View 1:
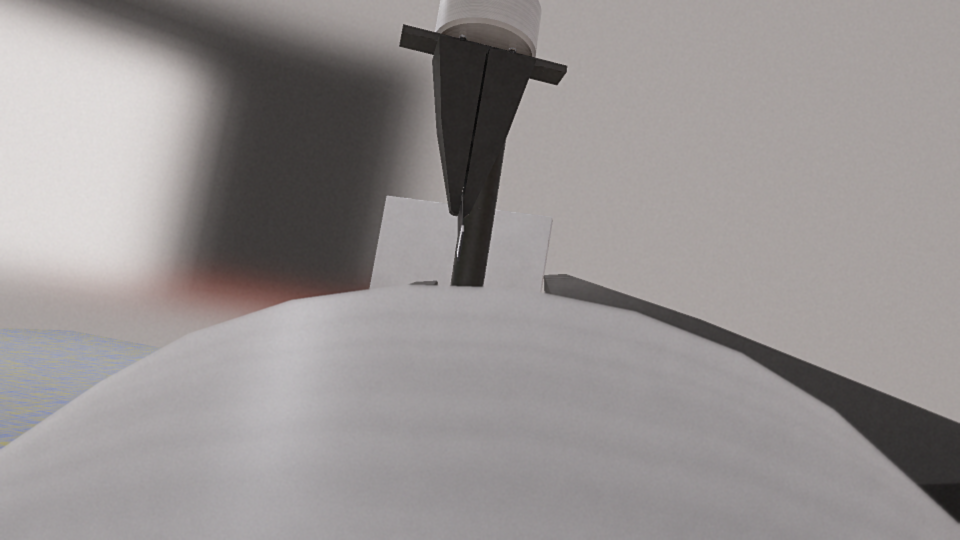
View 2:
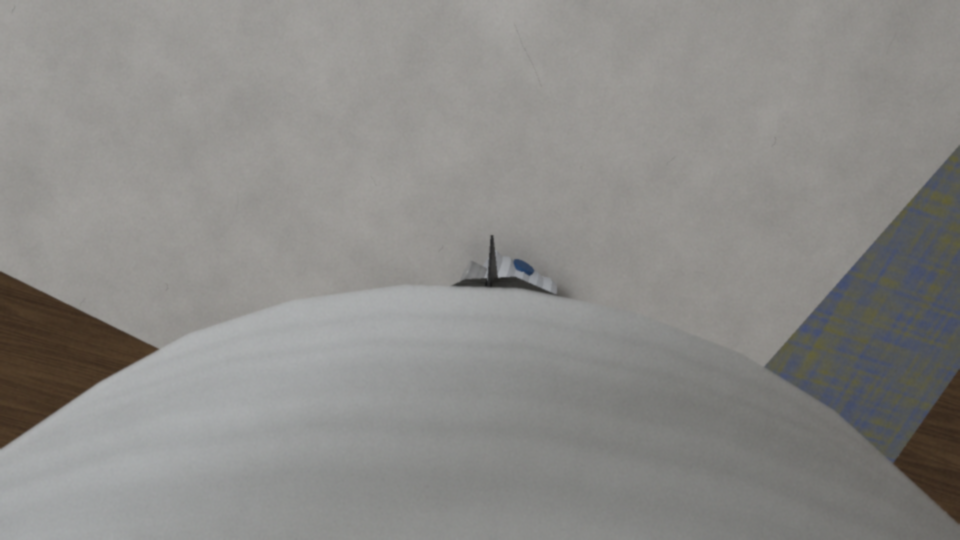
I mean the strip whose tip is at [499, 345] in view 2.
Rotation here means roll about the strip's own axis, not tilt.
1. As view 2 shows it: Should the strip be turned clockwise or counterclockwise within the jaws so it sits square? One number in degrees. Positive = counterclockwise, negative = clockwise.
5
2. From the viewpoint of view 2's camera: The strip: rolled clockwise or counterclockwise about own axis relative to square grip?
clockwise
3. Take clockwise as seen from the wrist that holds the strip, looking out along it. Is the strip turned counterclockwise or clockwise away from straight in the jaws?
clockwise
